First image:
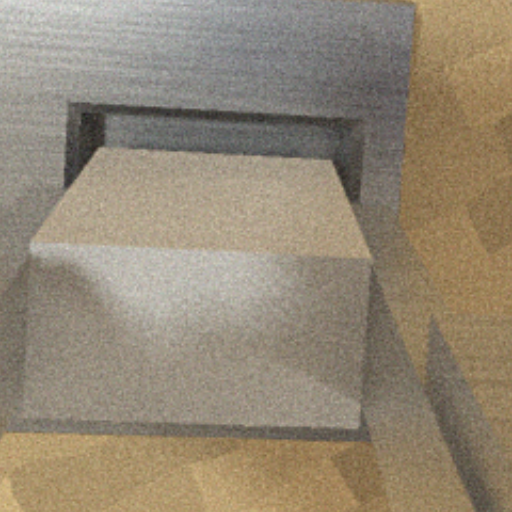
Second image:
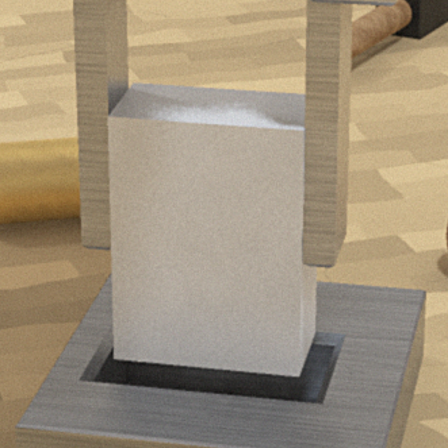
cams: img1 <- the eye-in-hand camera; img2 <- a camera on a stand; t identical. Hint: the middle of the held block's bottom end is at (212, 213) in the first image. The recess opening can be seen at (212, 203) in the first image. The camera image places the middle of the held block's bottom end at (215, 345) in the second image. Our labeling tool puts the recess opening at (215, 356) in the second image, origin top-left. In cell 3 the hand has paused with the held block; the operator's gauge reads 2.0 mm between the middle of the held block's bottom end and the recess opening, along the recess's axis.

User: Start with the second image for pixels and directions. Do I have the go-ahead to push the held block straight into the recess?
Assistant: Yes. It's lined up and straight, so guide it straight in.
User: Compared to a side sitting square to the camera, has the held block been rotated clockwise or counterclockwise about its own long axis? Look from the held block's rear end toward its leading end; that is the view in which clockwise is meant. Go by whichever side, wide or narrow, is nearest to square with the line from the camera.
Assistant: Clockwise
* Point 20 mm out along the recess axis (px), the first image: (209, 237)
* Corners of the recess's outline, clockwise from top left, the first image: (79, 114), (353, 129), (341, 289), (70, 277)
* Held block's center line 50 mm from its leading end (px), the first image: (199, 325)
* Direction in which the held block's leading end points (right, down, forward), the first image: [-0.08, -0.09, 0.99]
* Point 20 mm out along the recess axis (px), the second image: (214, 270)
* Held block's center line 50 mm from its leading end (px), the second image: (215, 122)
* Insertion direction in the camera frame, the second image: [0.01, 0.91, 0.42]
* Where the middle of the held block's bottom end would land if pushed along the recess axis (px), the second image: (215, 354)
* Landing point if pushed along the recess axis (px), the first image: (213, 210)
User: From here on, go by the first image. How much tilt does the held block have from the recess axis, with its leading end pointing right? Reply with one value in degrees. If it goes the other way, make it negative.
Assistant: +0.2
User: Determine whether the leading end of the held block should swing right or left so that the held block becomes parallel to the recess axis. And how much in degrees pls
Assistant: Left, 0.2°
